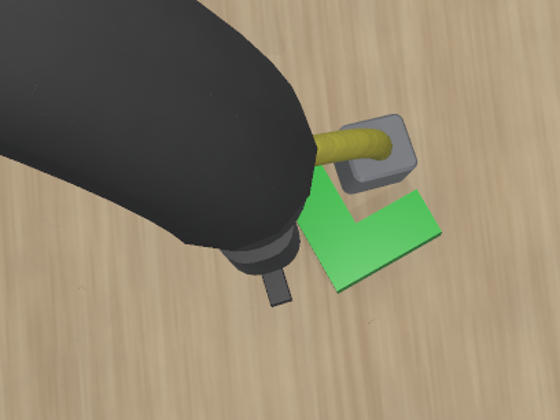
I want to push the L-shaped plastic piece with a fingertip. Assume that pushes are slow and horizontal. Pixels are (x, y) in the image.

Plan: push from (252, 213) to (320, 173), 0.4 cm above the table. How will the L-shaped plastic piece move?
It slides, and turns clockwise by about 30° (seen from above).
